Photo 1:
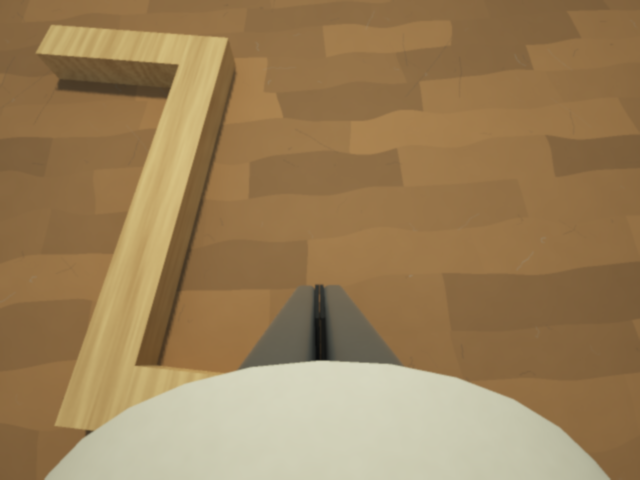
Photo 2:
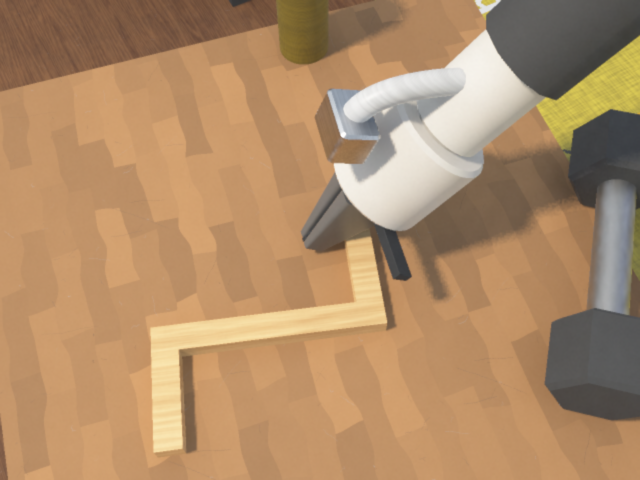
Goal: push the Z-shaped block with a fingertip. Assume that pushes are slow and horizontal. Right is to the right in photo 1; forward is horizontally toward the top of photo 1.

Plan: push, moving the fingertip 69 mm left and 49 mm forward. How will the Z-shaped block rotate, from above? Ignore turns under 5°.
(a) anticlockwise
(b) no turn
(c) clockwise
b

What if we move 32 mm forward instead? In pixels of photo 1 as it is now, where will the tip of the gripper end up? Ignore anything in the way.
(319, 213)
